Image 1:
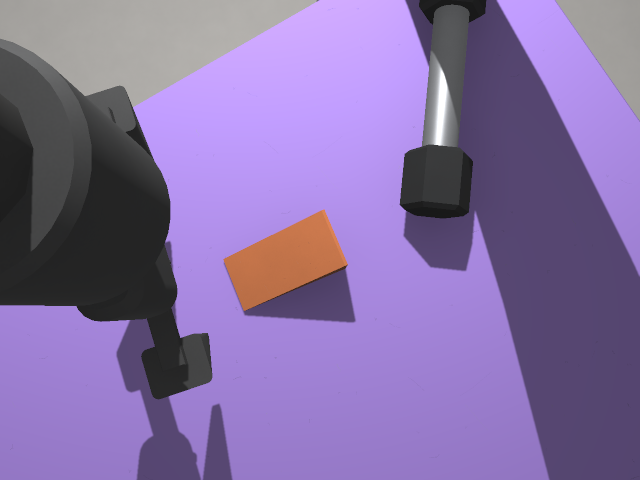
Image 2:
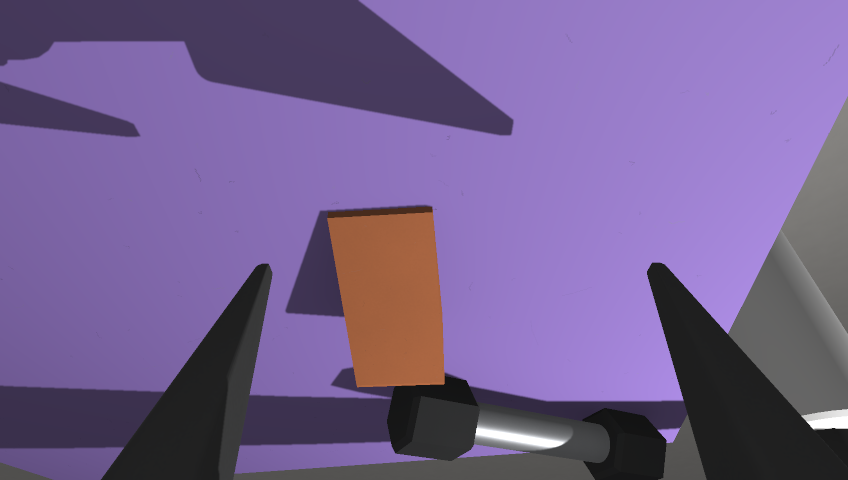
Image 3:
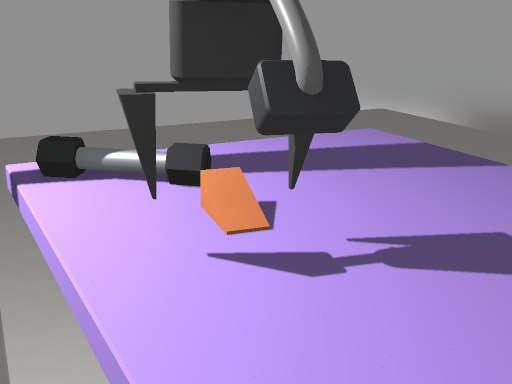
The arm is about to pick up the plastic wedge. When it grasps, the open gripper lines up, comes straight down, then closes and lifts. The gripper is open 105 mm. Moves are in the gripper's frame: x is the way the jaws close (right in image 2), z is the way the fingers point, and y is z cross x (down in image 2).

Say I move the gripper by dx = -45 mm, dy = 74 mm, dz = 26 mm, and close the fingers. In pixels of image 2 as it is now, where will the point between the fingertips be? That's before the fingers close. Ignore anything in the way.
[342, 322]

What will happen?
It's held firmly, and lifts cleanly.

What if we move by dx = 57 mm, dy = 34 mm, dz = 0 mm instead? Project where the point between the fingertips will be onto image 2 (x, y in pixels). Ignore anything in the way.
[627, 328]

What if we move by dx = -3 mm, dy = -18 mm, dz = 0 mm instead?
[451, 225]

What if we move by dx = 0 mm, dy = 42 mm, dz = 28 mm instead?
[450, 274]
